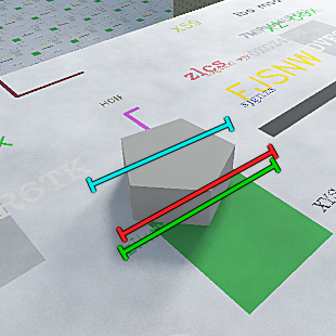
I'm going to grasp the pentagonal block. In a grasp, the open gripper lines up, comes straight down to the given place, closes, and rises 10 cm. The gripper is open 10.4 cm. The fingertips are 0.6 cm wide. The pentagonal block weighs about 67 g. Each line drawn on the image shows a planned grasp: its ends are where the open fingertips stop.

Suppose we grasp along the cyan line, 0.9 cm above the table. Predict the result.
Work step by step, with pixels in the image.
Open fingertips: (91, 185) and (229, 124)
Way in: clear.
The fingers overlap it by 1.7 cm from their tips.
Width at the pads: 4.6 cm
Once gripped, the pads press on it about 20° from head-on.
Weight: about 67 g
Center of mass: (175, 170), 2.2 cm horizontally from the middle of where it's gripped
The pads can hold that.
Answer: It's held firmly, and lifts cleanly.
